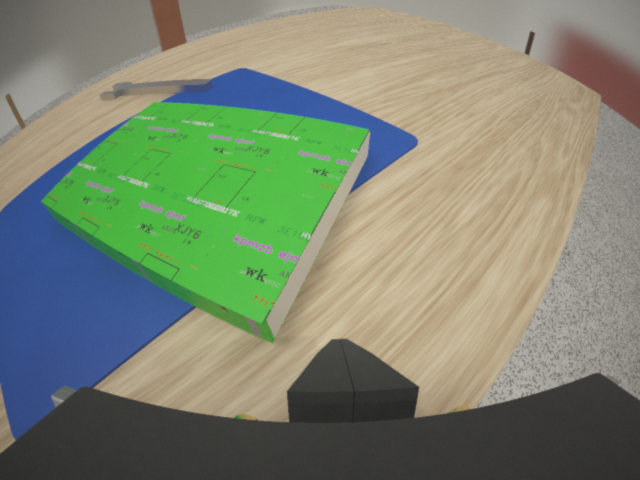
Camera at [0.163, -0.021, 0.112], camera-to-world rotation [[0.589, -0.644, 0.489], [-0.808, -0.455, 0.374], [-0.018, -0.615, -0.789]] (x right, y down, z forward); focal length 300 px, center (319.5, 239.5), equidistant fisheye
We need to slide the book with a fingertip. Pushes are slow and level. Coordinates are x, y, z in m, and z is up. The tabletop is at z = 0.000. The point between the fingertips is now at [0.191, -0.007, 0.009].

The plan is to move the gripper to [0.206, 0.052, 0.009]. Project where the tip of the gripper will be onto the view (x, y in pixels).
[245, 245]

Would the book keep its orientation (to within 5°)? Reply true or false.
true
